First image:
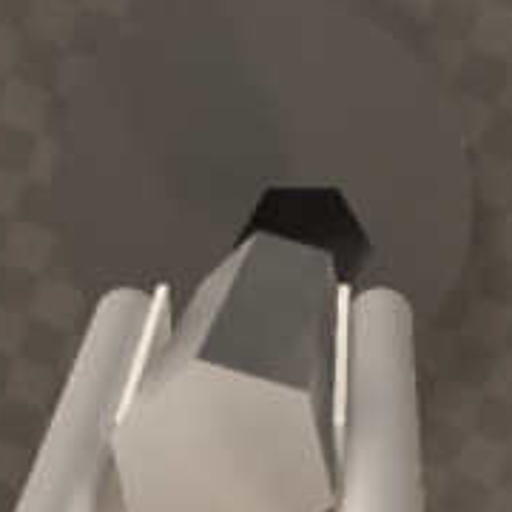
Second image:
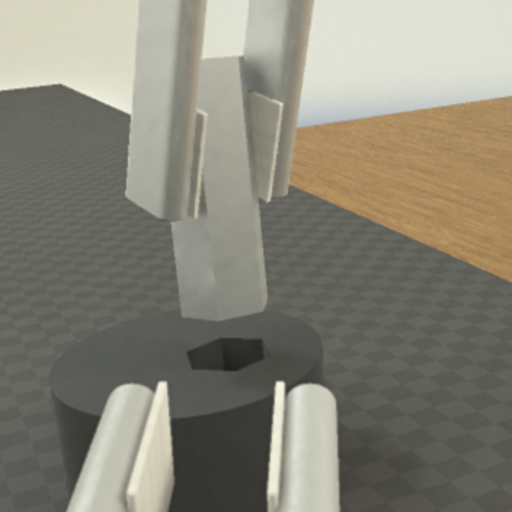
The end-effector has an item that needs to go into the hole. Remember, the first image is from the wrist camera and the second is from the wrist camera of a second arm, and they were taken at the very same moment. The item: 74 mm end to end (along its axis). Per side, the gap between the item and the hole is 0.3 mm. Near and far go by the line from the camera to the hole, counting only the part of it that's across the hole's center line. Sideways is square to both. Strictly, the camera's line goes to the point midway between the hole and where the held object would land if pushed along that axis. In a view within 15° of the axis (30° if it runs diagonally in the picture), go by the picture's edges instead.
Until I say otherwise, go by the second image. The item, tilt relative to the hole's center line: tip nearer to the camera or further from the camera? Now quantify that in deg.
nearer, 5.2°
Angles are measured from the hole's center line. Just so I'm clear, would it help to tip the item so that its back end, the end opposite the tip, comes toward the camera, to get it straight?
Yes
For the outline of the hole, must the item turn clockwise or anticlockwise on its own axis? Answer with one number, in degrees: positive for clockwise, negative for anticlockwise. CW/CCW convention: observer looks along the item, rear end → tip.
-17.2
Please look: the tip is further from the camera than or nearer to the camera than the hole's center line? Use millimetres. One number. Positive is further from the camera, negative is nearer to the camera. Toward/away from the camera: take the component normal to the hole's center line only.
-6.3
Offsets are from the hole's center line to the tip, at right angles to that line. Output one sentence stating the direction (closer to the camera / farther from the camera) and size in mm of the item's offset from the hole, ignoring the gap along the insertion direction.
The item is 6.3 mm closer to the camera.
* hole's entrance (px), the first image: [303, 247]
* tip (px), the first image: [275, 302]
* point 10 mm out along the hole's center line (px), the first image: [297, 262]
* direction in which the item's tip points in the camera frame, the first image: [0.00, -0.07, 1.00]
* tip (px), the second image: [225, 307]
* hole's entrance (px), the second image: [228, 353]
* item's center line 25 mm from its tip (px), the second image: [217, 226]
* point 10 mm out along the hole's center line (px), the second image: [225, 323]
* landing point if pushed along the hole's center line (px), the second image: [231, 361]
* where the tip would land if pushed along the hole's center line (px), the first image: [287, 273]
